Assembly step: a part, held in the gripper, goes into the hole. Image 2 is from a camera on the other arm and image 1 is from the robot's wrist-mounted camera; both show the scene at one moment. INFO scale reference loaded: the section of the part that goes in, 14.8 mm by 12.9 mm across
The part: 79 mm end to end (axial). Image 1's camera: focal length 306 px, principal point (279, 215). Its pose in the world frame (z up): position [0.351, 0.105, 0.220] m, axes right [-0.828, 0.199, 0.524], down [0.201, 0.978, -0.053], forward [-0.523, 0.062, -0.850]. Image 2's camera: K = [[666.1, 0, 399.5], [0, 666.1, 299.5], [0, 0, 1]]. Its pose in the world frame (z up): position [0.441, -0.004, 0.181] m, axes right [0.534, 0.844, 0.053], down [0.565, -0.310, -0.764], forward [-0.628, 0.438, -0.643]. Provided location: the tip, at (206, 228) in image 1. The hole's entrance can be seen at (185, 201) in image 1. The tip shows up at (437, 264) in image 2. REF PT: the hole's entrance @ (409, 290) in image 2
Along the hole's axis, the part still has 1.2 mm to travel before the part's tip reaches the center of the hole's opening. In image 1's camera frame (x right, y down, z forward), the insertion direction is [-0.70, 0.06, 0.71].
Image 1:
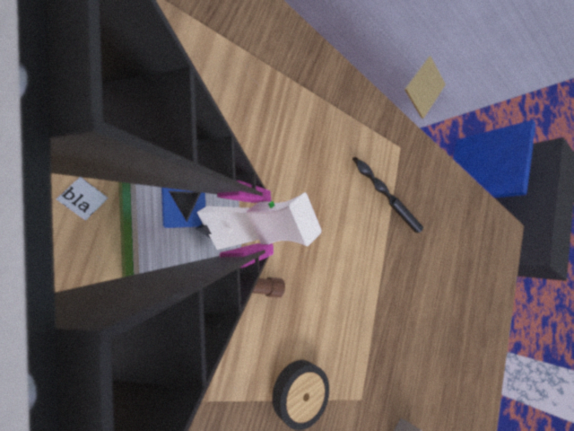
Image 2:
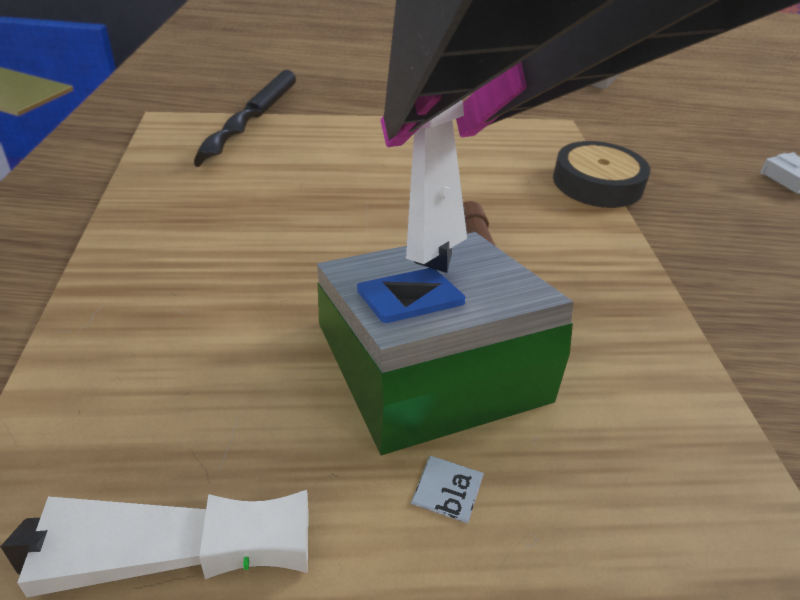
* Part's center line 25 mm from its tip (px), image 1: (231, 226)
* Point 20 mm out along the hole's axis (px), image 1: (204, 198)
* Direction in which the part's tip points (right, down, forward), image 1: [-0.70, 0.08, 0.71]
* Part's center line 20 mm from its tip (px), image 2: (436, 211)
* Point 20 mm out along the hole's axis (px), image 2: (408, 234)
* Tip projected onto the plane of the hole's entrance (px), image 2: (437, 267)
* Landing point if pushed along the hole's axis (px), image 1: (205, 228)
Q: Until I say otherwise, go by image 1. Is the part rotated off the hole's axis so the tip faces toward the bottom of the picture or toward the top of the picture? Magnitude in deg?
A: 1.2° down
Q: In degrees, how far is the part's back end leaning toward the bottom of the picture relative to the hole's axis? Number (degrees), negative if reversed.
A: -1.2
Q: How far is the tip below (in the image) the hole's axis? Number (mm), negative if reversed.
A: 17.1
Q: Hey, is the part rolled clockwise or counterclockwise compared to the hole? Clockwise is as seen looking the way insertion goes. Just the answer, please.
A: Counterclockwise
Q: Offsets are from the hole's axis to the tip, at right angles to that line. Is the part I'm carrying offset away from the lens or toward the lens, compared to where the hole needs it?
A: It's offset away from the lens.
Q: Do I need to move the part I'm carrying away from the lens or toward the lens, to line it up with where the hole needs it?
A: I need to move it toward the lens.
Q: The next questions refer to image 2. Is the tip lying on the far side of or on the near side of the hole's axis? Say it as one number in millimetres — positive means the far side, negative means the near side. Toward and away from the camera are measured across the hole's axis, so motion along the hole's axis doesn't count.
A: 17.7
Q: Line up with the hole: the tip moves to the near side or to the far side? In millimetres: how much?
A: 17.7 mm to the near side
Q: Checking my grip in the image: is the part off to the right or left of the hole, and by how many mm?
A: Right, 9.8 mm
